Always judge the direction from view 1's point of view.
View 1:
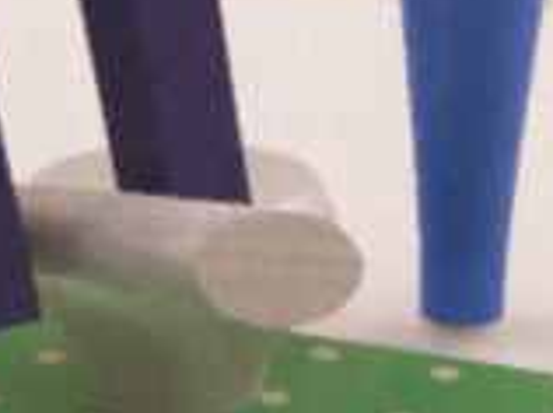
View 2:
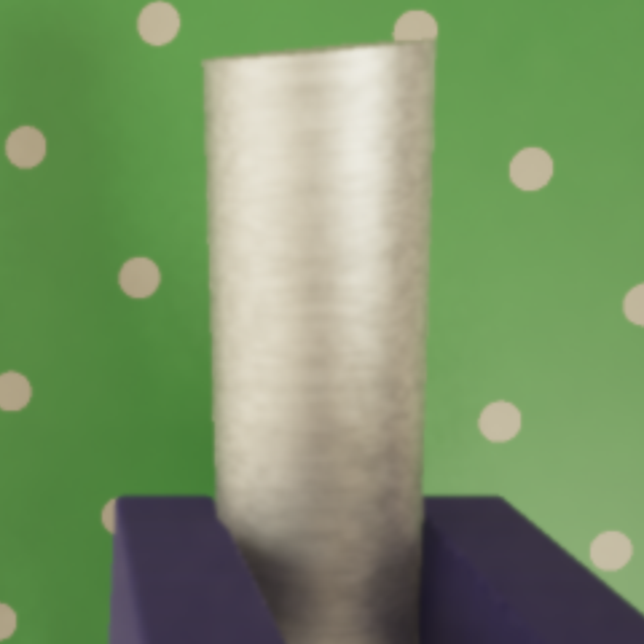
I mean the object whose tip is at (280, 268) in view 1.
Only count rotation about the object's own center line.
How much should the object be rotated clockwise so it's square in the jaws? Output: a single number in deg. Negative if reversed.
-15.9
